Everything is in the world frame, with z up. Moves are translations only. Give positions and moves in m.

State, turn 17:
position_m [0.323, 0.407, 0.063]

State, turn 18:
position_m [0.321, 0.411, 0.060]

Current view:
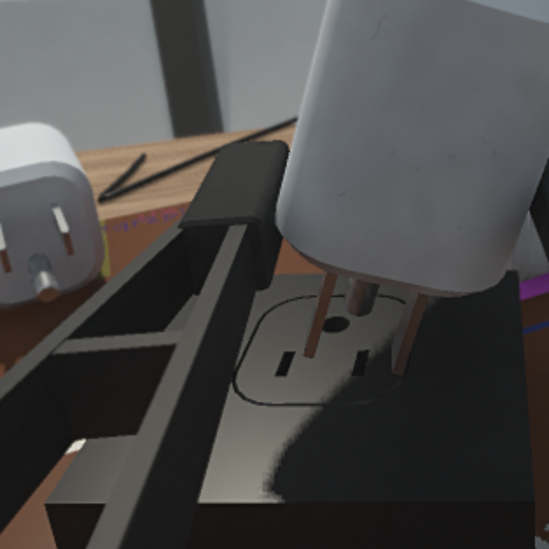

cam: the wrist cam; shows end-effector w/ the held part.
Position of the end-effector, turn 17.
[0.323, 0.407, 0.063]
